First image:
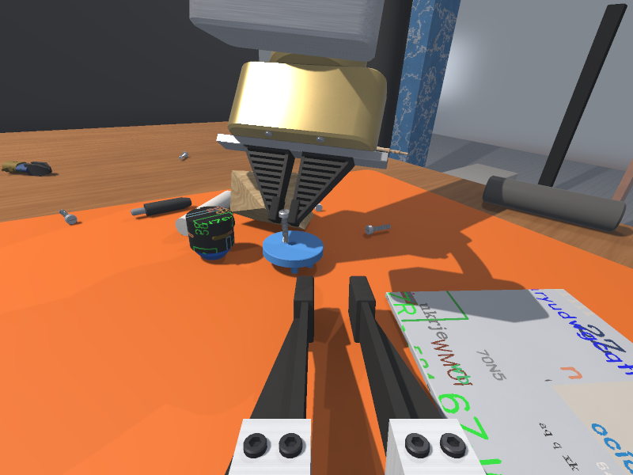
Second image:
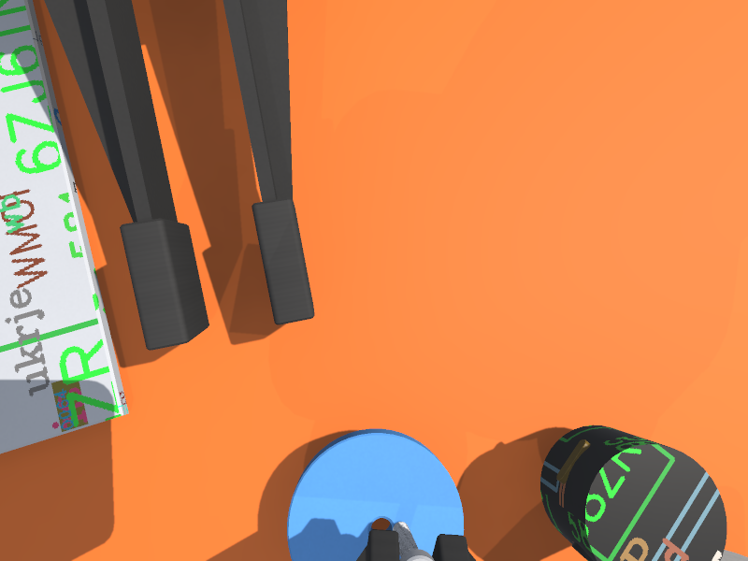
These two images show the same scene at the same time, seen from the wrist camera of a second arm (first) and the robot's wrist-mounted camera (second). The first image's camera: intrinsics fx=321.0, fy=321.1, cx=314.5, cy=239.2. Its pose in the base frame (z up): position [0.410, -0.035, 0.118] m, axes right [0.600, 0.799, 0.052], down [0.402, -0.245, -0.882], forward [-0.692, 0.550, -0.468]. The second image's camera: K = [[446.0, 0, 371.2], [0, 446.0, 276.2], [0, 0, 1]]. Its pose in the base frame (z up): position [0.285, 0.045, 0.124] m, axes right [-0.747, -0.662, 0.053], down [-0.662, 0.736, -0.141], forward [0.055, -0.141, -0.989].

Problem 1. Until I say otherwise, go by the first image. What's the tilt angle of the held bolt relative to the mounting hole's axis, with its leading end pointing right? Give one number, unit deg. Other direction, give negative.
2.4
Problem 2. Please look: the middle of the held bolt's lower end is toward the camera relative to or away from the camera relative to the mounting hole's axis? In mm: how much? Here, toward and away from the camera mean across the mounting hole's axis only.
away, 1 mm
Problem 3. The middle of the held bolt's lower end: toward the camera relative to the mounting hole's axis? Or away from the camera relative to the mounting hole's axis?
away
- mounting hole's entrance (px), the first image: [291, 242]
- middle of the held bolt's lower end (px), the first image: [285, 241]
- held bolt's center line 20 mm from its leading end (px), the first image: [284, 214]
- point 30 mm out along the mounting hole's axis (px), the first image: [292, 201]
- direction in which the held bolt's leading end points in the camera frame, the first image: [-0.01, 0.87, 0.49]
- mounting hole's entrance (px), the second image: [381, 530]
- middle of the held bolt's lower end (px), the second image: [400, 530]
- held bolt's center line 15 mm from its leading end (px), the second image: [412, 560]
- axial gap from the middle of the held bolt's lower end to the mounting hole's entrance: 0 mm
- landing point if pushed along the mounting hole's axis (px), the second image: [400, 530]
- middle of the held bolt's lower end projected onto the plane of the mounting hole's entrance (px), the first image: [285, 242]
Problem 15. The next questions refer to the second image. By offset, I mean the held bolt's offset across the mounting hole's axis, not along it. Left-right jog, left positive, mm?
4 mm
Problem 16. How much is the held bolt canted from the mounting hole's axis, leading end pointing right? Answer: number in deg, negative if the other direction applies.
-2.4
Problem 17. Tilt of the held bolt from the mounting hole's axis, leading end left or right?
left
